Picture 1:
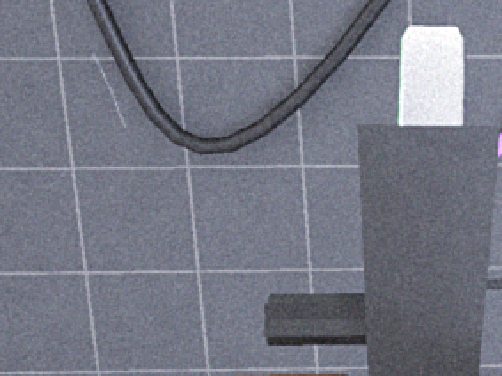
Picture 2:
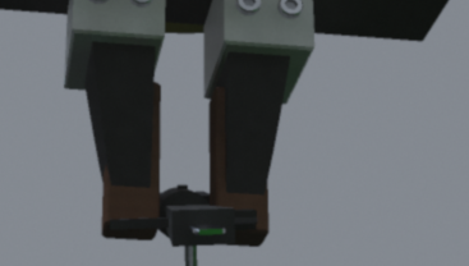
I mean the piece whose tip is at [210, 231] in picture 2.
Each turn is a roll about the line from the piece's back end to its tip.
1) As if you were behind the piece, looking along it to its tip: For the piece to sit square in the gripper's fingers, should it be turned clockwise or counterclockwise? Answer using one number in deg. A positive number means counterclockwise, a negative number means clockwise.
5
